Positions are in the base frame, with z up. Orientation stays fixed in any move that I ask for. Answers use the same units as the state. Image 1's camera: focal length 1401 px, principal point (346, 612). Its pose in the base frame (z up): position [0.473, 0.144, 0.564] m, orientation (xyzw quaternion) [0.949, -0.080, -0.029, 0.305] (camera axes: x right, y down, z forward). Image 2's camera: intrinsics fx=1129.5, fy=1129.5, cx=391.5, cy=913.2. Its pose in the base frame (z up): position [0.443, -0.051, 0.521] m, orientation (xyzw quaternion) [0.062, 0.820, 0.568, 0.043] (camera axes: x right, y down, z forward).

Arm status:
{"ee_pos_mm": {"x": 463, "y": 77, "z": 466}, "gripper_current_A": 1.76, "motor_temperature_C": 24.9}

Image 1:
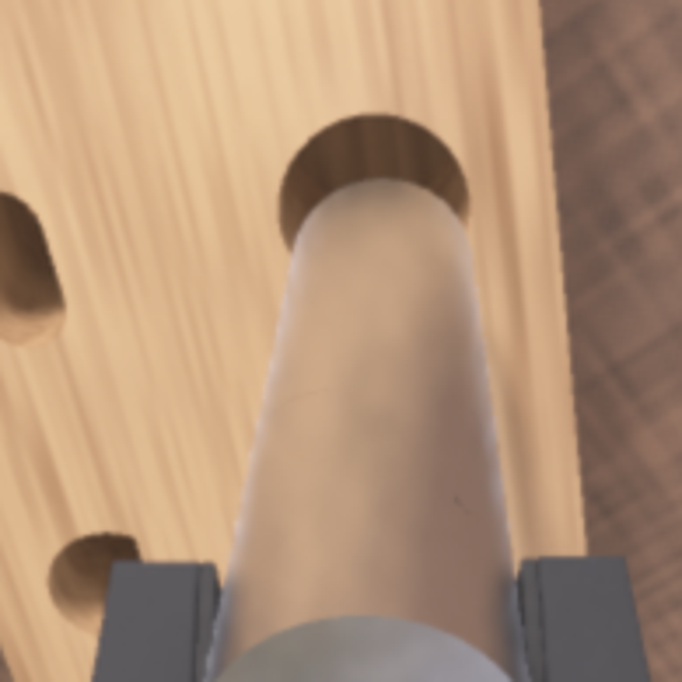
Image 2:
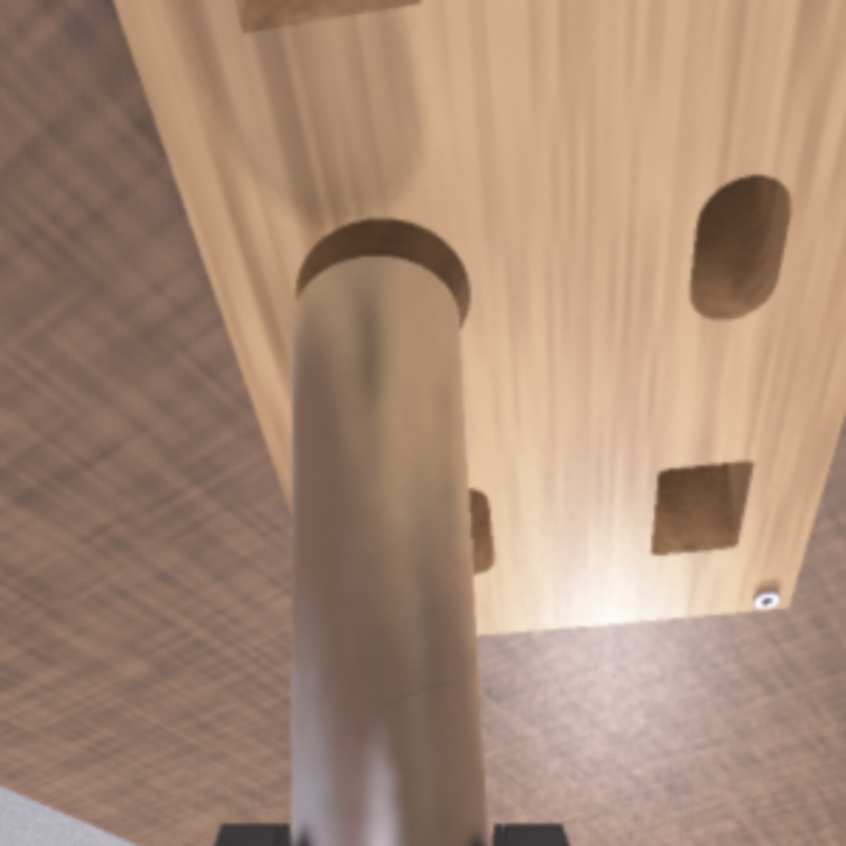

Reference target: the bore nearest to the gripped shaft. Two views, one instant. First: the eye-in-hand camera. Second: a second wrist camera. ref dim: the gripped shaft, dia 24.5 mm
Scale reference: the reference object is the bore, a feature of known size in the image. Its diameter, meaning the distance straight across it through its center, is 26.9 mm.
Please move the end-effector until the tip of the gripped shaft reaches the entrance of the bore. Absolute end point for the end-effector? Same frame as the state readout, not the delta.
{"x": 463, "y": 81, "z": 455}
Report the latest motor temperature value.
24.9 C
